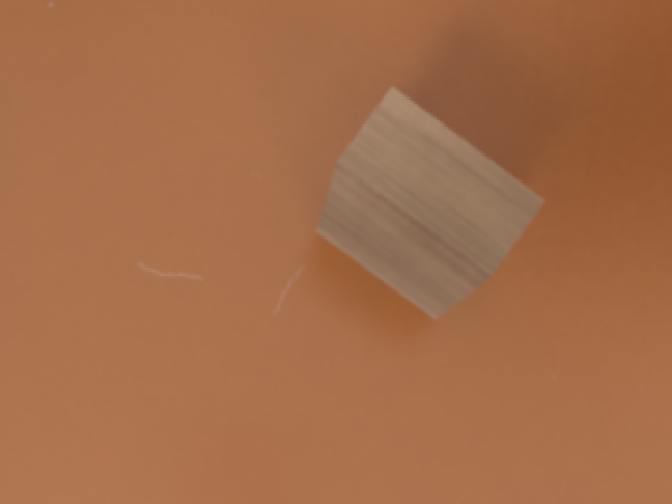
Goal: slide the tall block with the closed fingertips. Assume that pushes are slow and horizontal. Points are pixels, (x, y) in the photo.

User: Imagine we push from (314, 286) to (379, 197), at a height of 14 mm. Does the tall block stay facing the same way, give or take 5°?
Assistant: No.

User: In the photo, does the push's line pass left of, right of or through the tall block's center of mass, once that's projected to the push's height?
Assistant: Left of it

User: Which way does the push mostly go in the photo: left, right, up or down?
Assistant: up
